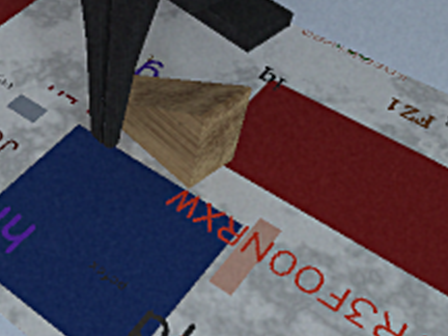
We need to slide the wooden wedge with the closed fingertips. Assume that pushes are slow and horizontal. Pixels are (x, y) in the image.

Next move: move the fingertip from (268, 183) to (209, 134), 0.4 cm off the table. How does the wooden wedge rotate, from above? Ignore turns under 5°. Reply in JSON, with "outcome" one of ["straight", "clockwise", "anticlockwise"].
{"outcome": "anticlockwise"}
